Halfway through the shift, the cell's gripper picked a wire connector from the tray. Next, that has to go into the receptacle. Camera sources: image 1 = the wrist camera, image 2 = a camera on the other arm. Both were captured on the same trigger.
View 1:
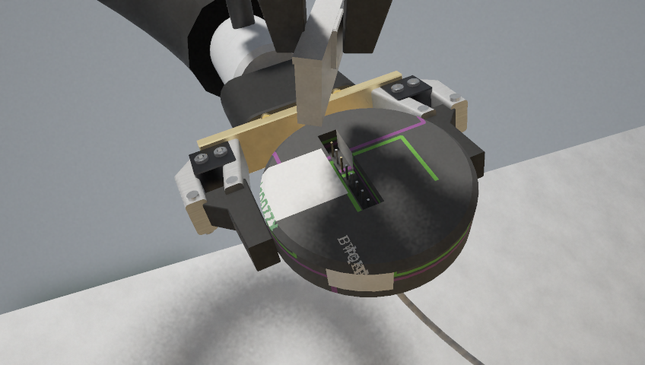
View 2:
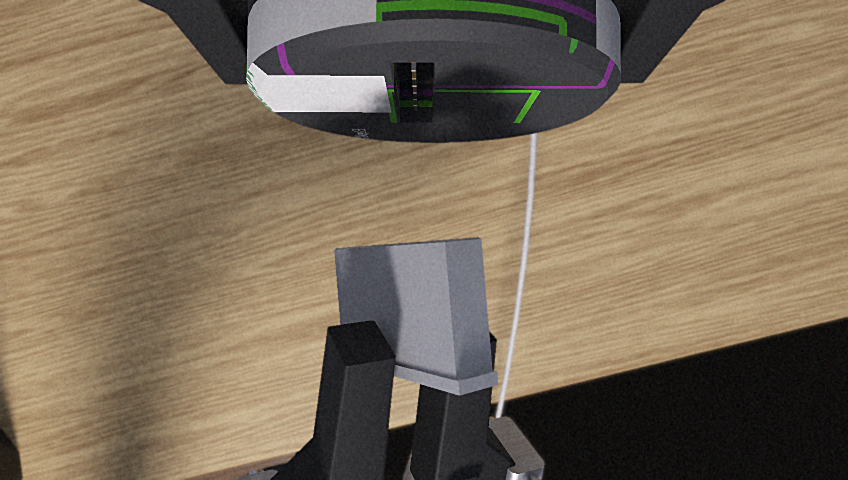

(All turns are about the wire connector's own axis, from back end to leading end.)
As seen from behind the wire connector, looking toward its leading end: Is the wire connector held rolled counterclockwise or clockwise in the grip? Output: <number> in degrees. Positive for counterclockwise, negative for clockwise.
-11
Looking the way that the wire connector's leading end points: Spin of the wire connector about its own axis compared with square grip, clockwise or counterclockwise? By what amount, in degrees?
Clockwise, 11 deg
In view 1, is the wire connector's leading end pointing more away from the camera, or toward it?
Away
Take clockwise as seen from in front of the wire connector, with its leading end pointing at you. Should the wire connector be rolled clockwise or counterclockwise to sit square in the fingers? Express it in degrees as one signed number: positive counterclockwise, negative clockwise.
-11
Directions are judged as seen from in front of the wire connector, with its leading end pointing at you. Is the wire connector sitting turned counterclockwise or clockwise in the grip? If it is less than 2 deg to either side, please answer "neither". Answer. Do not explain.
Counterclockwise
